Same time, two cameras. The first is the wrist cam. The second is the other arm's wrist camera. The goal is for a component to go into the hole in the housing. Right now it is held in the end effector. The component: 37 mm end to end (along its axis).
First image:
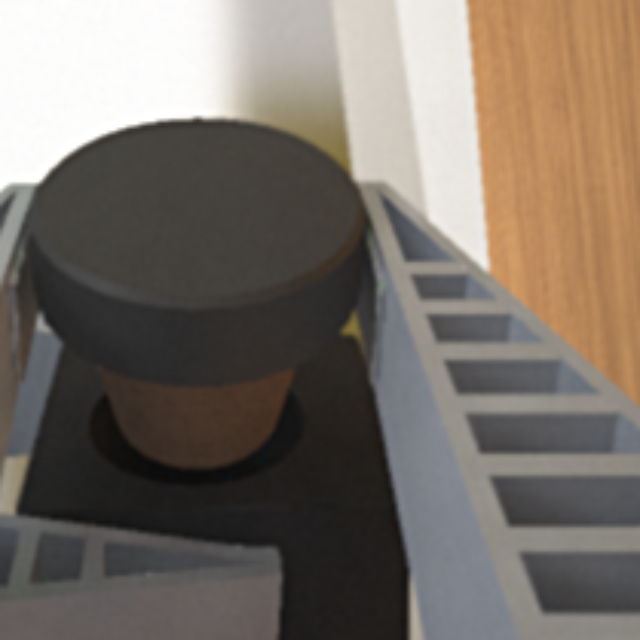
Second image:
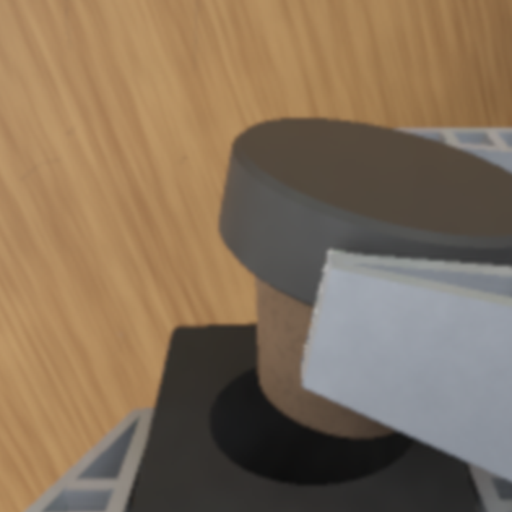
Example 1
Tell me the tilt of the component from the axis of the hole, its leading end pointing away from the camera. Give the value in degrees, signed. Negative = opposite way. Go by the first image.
13
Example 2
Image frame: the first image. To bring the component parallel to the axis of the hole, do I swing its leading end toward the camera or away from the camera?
toward
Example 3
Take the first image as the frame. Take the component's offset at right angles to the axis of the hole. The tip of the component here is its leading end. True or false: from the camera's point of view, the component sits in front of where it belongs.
True
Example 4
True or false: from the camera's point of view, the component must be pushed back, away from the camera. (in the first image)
True
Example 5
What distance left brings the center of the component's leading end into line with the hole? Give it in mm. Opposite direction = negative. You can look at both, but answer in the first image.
0.1
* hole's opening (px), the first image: [196, 417]
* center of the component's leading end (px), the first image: [197, 402]
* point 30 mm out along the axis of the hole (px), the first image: [192, 232]
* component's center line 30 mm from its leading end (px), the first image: [197, 234]
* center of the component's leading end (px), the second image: [336, 387]
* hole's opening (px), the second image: [313, 413]
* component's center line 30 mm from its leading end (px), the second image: [382, 213]
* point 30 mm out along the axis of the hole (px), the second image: [309, 242]
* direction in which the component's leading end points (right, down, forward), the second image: [-0.20, 0.90, 0.38]
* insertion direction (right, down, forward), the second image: [0.03, 0.91, 0.41]
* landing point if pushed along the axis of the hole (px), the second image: [336, 411]
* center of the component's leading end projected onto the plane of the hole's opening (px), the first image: [197, 430]
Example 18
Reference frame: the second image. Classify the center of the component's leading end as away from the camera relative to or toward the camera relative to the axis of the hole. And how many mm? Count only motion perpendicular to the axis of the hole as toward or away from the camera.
away, 0.3 mm
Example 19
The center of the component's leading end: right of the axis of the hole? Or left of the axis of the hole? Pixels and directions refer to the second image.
right
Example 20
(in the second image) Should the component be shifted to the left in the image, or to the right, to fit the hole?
It should be shifted to the left.
